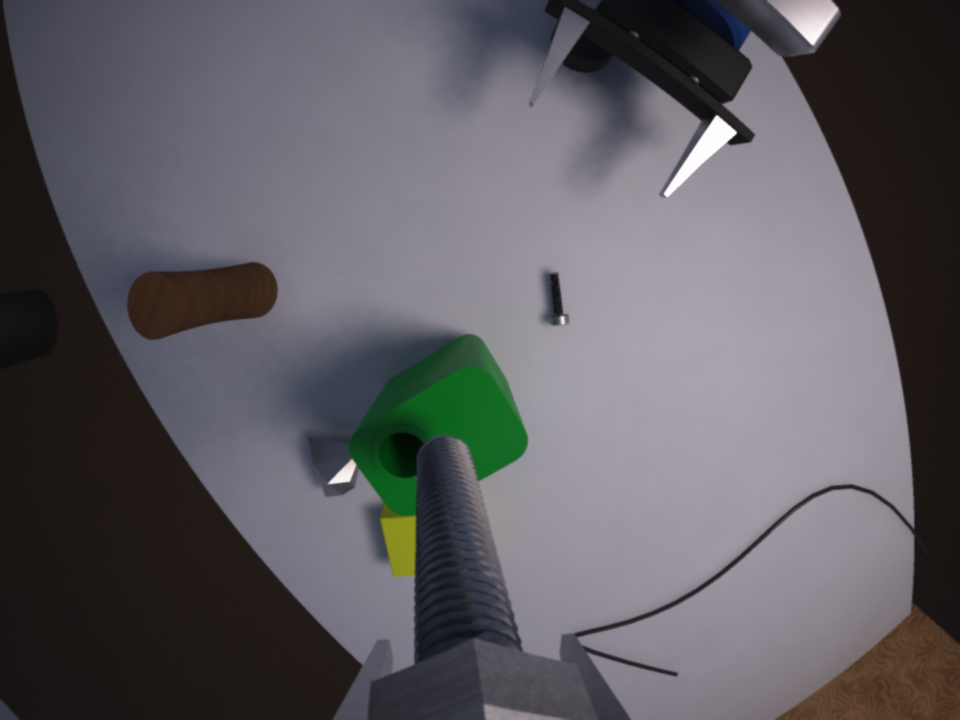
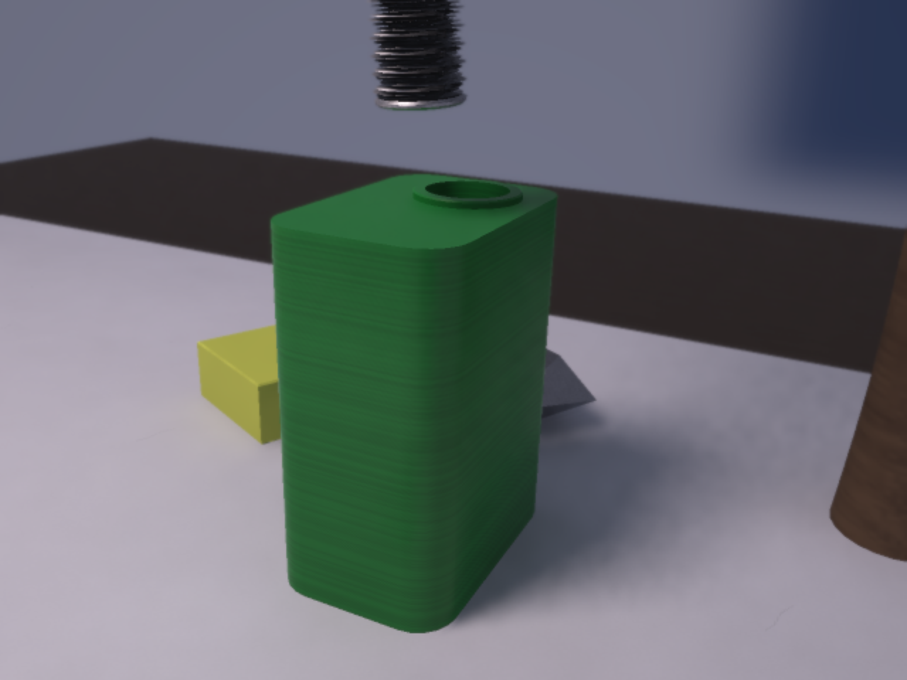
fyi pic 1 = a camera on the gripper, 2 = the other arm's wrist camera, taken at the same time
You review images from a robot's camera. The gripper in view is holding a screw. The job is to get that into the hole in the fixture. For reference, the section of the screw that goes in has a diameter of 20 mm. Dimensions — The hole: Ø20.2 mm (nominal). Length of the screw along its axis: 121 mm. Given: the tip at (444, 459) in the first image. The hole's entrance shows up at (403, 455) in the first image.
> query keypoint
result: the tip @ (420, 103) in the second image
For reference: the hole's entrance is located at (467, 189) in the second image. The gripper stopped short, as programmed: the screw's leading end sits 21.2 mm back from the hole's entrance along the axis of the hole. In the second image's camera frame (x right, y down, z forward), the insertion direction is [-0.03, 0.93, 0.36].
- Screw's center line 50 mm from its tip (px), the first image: (453, 534)
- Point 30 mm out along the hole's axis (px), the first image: (393, 488)
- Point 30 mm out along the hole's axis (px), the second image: (472, 56)
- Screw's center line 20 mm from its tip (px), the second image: (415, 2)
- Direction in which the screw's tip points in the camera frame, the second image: [0.04, 0.91, 0.40]
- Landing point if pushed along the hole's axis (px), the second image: (419, 202)
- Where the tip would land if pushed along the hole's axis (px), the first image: (446, 438)

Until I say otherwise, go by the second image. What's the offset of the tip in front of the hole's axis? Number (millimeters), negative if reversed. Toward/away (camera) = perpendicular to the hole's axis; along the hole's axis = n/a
15.8

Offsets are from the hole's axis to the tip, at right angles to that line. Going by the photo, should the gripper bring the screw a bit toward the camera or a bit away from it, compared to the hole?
A bit away from the camera, 15.8 mm.

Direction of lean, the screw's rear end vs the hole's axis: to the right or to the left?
Left

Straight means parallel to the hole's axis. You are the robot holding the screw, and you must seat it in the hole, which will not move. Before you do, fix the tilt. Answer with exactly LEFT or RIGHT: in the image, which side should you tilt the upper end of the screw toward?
RIGHT

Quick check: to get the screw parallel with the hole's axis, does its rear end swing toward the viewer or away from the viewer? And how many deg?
Away, 2.4 degrees

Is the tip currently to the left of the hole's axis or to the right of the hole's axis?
Left

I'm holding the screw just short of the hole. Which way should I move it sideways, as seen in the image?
Right.

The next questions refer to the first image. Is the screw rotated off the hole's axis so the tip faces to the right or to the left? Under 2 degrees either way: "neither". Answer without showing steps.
Left

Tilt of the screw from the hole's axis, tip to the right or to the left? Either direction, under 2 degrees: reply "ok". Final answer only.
Left
